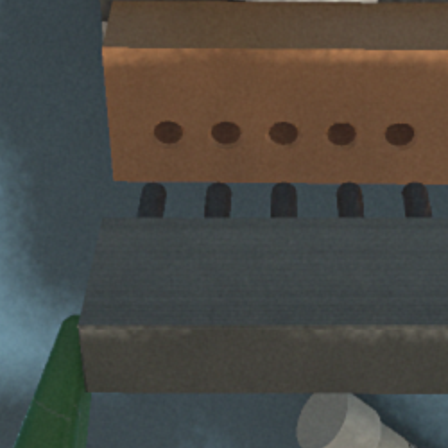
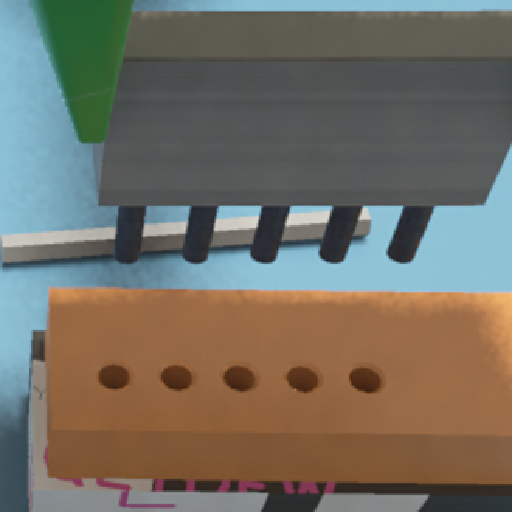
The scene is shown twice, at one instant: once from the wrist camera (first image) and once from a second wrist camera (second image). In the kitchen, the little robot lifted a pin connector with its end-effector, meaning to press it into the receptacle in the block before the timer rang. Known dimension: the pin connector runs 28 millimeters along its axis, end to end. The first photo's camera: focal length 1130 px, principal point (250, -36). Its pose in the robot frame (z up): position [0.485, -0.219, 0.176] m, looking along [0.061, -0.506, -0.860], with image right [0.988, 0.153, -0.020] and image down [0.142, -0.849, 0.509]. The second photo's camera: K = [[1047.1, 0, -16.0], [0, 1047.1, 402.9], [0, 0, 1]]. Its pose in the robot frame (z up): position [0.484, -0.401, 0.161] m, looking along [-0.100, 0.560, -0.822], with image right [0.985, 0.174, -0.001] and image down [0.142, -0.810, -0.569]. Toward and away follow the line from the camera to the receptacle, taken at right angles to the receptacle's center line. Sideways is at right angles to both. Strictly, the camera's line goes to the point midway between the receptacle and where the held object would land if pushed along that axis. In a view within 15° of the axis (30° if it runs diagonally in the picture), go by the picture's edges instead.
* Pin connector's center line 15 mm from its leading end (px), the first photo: (284, 274)
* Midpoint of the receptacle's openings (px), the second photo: (240, 376)
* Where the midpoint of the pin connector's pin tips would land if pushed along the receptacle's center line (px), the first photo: (283, 106)
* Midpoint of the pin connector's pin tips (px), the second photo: (263, 255)
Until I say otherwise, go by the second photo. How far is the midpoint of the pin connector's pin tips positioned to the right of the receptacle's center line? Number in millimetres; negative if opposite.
-1.9
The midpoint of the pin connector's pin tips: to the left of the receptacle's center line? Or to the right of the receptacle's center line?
Left
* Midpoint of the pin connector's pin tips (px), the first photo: (283, 192)
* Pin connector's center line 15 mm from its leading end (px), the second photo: (291, 147)
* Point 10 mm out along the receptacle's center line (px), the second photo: (257, 326)
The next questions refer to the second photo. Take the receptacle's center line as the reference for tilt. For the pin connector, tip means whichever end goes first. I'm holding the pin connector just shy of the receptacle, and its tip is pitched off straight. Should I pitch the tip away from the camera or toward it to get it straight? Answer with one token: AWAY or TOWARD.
AWAY
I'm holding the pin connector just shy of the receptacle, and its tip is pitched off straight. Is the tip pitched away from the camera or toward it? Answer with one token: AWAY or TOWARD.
TOWARD
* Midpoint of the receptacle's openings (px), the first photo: (283, 135)
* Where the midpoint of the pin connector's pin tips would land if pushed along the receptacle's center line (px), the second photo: (234, 344)
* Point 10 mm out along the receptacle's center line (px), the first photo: (284, 184)
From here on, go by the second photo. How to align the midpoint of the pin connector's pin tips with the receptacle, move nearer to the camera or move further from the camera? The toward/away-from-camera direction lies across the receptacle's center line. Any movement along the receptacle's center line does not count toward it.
Nearer
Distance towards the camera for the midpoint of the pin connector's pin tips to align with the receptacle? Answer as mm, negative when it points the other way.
4.7
